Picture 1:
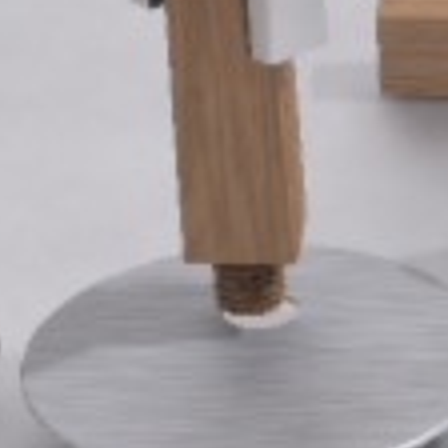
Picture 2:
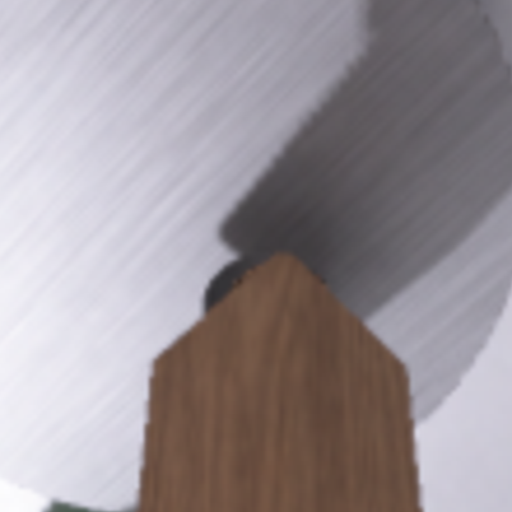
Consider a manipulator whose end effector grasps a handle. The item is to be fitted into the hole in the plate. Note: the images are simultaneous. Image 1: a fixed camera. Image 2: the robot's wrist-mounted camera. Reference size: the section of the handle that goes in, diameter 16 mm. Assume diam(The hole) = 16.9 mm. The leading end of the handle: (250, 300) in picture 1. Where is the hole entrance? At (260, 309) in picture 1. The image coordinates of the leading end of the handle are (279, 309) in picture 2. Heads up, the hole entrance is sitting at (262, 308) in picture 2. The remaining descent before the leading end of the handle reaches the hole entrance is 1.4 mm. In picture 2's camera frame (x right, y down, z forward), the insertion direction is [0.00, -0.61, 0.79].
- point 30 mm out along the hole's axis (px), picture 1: (251, 188)
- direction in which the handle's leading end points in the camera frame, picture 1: [-0.02, 0.81, 0.58]
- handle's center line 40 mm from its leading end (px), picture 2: (279, 477)
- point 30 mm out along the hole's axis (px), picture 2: (259, 426)
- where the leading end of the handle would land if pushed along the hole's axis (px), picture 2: (279, 304)
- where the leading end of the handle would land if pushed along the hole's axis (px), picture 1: (251, 306)
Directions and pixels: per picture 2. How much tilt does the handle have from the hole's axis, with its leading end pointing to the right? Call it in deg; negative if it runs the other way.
0
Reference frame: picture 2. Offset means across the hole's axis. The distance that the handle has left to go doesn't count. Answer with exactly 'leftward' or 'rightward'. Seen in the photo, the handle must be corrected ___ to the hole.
leftward
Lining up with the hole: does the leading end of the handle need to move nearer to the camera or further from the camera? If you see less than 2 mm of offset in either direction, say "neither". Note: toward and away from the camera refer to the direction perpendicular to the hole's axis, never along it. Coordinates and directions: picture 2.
neither
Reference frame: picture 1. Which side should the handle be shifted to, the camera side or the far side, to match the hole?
The camera side, 1.7 mm.
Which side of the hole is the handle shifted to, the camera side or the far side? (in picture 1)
The far side, 1.7 mm.
